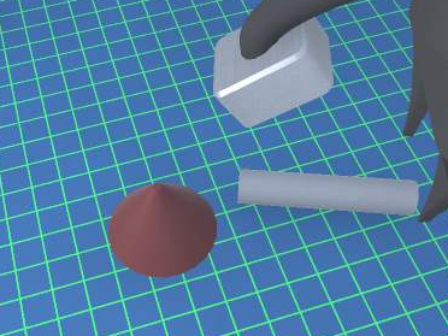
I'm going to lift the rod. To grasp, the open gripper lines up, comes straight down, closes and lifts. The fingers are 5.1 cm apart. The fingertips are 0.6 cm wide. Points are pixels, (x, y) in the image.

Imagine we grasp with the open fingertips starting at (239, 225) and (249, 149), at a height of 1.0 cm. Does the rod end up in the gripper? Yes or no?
Yes
